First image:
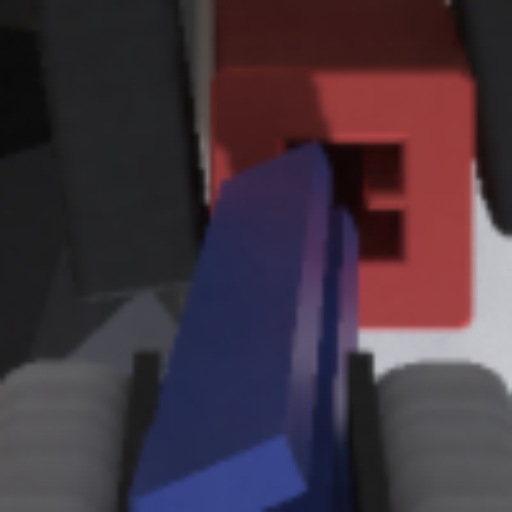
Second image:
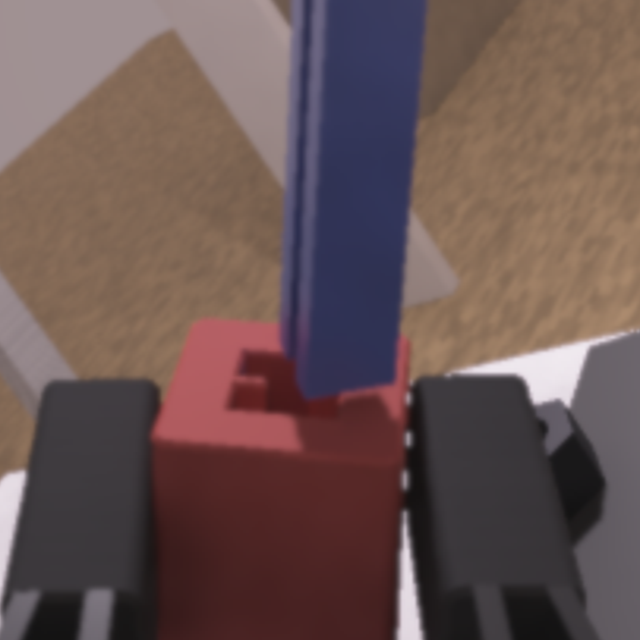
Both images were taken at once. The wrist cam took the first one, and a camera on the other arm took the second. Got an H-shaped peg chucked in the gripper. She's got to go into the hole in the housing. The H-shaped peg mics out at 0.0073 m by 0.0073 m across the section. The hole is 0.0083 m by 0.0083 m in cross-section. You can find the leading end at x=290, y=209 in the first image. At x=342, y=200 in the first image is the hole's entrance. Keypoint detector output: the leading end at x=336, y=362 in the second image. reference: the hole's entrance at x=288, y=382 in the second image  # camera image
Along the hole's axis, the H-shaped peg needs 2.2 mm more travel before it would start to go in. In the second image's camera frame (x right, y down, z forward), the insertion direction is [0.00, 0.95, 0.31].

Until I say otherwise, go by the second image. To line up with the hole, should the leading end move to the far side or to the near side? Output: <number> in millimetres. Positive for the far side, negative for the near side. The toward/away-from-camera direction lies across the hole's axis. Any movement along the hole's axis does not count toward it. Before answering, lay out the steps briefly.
The second image: leading end at x=336, y=362, hole at x=288, y=382
The first image: leading end at x=290, y=209, hole at x=342, y=200
Let g be the gap along the axis, d the offset away from the second image's camera, and s the offset to the right in the second image
s ≈ 3.7 mm
In the second image it looks 1.6 mm out along the axis: 0.84 g + 0.54 d - 0.01 s = 1.6
In the first image it looks 0.2 mm out along the axis: 0.28 g + 0.96 d - 0.01 s = 0.2
Solving: g = 2.2 mm, d = -0.4 mm
Answer: +0.4

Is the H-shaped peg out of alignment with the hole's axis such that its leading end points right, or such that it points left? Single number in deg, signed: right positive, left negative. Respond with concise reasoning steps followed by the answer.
Leading end at x=336, y=362
20 mm back along its center line: x=349, y=140
If it were straight, that would be at x=341, y=126
The difference has a component of 7.9 px right
At about 13.68 px/mm, that's 7.9 / 13.68 = 0.6 mm
Its tail end leans asin(0.6 / 20) = 2° that way, so its leading end points left
Answer: -2

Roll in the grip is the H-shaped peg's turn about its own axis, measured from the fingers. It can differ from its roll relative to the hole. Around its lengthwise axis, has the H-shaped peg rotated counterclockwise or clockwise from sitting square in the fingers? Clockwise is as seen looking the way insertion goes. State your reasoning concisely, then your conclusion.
Across its leading end, its midline runs from x=291, y=369 to x=380, y=355
Square in the fingers, that would run from x=289, y=357 to x=382, y=367
So it's rolled about 23° counterclockwise
Answer: Counterclockwise

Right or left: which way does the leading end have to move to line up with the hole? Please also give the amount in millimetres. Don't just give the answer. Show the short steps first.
Leading end at x=336, y=362, hole at x=288, y=382
Gap along the axis ≈ 2.2 mm
Pushed straight in, it lands at x=335, y=386
Its miss has a component of 47.0 px right
Scale that way ≈ 12.71 px/mm
Offset = 47.0 / 12.71 = 3.7 mm
Answer: 3.7 mm left

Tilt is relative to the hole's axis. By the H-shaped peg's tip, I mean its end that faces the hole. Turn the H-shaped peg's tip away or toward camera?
toward

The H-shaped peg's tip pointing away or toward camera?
away

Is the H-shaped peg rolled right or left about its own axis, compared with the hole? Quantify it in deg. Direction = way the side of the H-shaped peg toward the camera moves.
24 deg right

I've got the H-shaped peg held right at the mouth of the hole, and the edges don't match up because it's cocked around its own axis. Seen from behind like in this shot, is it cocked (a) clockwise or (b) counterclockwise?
b

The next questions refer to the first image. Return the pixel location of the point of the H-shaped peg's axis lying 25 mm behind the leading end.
x=279, y=283

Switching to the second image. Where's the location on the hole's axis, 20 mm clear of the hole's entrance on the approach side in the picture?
x=291, y=150

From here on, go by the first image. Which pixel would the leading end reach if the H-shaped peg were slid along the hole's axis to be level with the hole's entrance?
x=289, y=200

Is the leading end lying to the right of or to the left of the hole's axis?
Left
